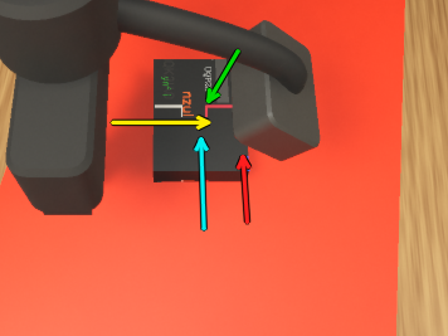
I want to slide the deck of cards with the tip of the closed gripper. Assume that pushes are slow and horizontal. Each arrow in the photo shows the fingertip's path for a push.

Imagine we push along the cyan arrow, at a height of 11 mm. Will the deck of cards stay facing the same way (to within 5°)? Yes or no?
Yes
